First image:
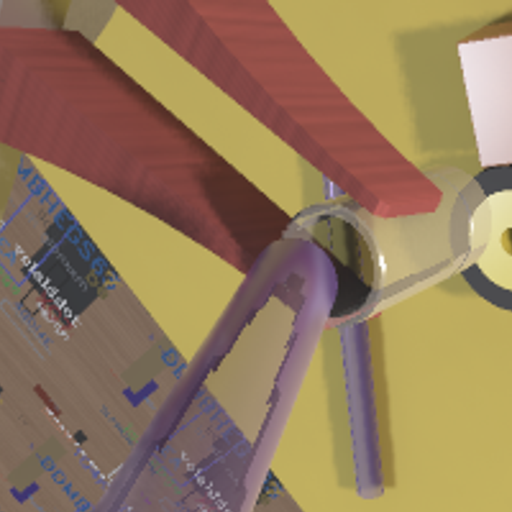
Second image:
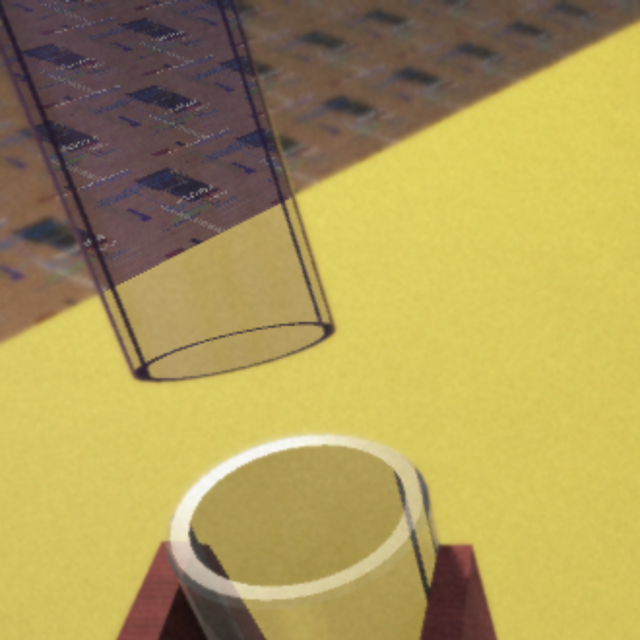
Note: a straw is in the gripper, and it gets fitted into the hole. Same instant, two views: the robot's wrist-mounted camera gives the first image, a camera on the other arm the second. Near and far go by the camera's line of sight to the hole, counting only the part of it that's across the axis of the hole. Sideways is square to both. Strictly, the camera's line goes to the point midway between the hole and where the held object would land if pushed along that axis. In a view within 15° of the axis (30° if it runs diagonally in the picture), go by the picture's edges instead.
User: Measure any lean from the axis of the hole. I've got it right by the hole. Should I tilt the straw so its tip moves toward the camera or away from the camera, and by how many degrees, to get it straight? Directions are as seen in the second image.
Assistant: Tip away from the camera, 21°

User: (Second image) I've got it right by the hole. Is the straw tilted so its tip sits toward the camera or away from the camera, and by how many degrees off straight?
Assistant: Tip toward the camera, 21°

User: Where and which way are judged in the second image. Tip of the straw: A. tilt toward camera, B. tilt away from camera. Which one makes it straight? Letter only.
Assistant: B

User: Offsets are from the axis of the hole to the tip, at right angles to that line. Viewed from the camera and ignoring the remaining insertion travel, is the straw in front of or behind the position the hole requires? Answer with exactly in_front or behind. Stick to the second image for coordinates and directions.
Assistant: behind

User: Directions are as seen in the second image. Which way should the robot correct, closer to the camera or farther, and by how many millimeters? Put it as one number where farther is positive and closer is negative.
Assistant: -0.7 mm
